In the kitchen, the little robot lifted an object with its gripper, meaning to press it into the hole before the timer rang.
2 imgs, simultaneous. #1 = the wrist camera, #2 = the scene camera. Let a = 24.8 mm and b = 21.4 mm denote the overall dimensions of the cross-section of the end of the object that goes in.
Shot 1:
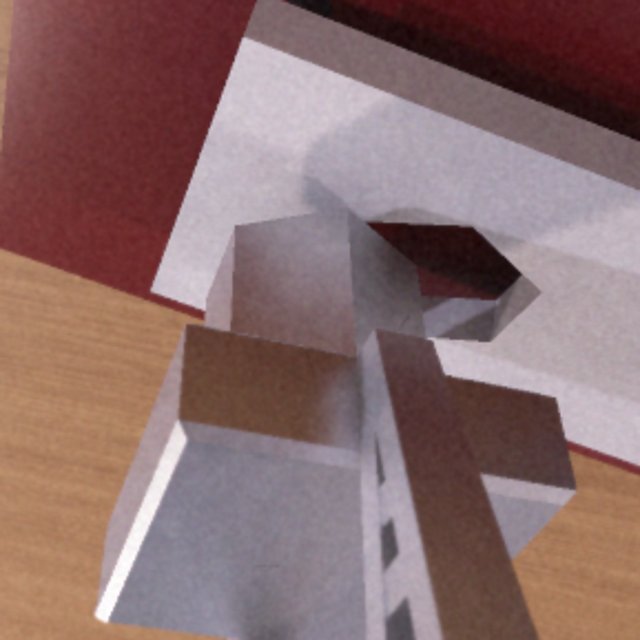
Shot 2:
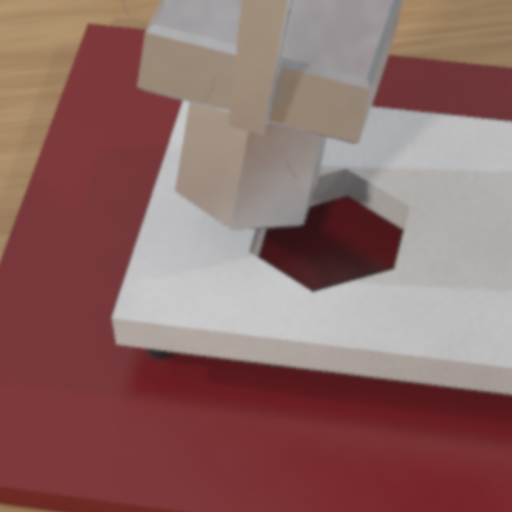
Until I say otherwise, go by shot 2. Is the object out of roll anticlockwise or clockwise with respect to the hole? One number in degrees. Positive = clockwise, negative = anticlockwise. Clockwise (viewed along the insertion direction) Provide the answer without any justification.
0
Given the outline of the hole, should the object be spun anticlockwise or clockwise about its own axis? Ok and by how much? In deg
0°
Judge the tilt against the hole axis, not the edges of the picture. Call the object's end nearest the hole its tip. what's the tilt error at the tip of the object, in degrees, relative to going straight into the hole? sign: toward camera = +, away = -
+10°
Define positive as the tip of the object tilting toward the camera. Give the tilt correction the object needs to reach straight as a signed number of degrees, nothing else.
-10
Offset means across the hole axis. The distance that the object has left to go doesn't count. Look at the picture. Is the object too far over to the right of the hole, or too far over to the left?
left
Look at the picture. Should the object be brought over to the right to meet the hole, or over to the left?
right
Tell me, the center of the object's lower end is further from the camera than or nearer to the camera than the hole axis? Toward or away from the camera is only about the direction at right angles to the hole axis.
Further
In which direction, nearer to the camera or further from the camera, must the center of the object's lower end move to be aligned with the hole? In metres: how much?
0.005 m nearer
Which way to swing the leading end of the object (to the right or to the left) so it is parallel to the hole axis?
Right
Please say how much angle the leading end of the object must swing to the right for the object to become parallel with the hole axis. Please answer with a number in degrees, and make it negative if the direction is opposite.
13
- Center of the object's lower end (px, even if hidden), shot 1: (310, 274)
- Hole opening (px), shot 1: (424, 285)
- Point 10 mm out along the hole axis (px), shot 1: (410, 355)
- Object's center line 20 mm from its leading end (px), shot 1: (313, 416)
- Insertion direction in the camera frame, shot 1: [0.23, -0.80, 0.56]
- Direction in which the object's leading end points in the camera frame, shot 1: [-0.01, -0.71, 0.71]
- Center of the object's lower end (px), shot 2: (245, 192)
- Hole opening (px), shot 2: (329, 229)
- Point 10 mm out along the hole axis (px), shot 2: (327, 186)
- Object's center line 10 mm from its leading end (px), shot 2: (255, 142)
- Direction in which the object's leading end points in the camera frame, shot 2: [-0.16, 0.73, 0.66]
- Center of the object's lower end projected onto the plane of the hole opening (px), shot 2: (247, 214)
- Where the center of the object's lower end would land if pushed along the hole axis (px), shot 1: (319, 240)
